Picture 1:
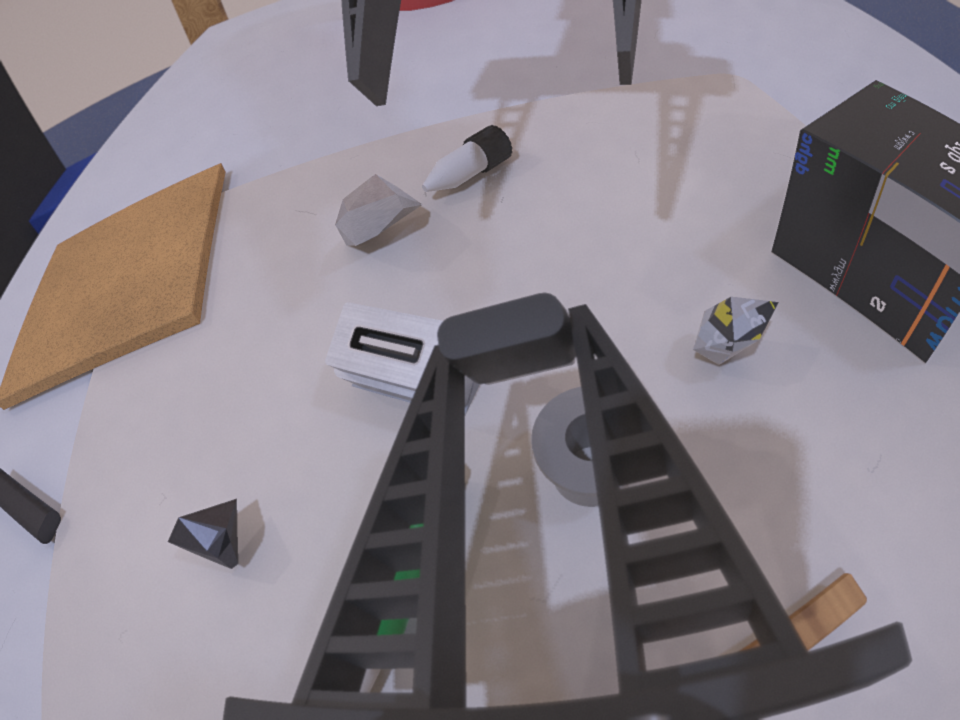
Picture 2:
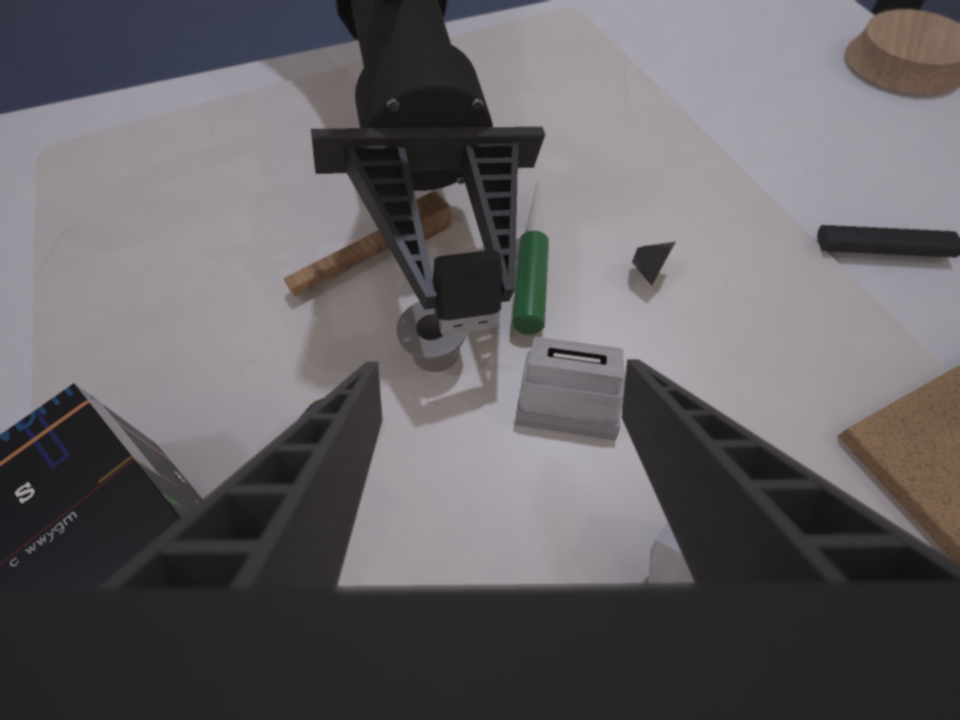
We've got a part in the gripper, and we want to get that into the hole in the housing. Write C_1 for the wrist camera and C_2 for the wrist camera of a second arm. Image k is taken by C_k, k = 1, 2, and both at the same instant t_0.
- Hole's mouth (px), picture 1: [385, 344]
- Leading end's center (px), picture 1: [527, 363]
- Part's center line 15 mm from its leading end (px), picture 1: [514, 346]
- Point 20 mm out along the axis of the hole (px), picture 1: [349, 321]
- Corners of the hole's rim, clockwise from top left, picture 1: [355, 325], [424, 340], [417, 364], [348, 347]
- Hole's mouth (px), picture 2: [577, 356]
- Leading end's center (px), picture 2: [468, 327]
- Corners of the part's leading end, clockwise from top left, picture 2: [438, 327], [493, 319], [498, 327], [442, 335]
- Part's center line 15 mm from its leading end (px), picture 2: [468, 293]
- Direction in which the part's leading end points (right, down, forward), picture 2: [0.00, 0.81, 0.58]
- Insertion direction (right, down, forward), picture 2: [-0.04, 0.81, 0.59]
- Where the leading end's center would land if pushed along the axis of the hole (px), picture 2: [467, 343]
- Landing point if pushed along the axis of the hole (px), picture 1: [534, 370]
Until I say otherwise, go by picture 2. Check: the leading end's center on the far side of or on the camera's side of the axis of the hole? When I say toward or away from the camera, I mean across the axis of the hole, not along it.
Far side
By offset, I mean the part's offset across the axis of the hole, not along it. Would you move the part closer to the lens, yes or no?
Yes
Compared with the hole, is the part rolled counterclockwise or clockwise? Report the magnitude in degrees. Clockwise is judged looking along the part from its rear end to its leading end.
27 deg counterclockwise
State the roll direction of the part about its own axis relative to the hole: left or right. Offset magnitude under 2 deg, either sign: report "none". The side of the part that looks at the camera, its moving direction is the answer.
Right
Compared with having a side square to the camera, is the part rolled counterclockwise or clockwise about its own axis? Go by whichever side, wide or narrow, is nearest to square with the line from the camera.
Counterclockwise
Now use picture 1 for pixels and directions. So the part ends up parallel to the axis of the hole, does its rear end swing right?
No
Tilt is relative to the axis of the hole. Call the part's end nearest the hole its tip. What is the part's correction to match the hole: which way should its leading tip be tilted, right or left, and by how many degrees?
Right, 2 degrees
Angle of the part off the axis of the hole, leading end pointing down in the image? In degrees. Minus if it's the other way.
-1
